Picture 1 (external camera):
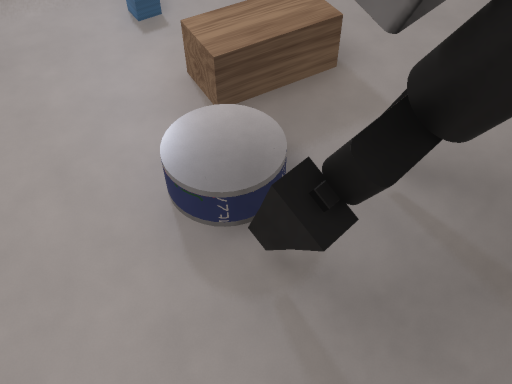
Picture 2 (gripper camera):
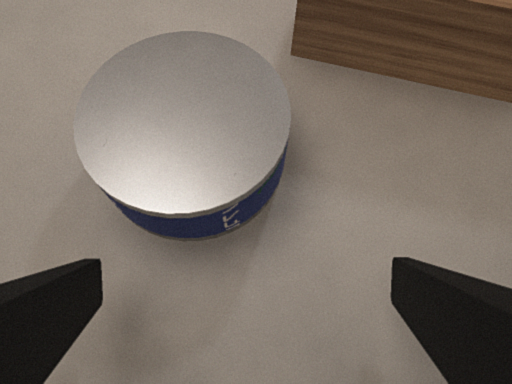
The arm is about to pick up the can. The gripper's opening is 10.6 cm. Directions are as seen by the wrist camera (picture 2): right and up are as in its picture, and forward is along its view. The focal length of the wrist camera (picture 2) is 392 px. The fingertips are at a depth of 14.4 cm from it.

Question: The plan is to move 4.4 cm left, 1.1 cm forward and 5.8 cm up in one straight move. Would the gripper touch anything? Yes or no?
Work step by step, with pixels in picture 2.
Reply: Path of the gripper's tip: (247, 279) to (137, 125)
Height above the table: 2.0 cm to 3.2 cm
After 6.2 cm, a finger hits the can at (289, 127).
Answer: Yes

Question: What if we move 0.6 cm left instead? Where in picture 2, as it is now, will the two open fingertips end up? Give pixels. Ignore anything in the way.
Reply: (84, 280) and (373, 279)

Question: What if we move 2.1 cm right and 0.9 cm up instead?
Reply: (159, 256) and (448, 255)

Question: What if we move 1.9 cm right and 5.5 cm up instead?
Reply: (155, 129) and (443, 129)

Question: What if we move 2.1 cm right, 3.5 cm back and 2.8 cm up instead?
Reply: (127, 208) and (509, 207)
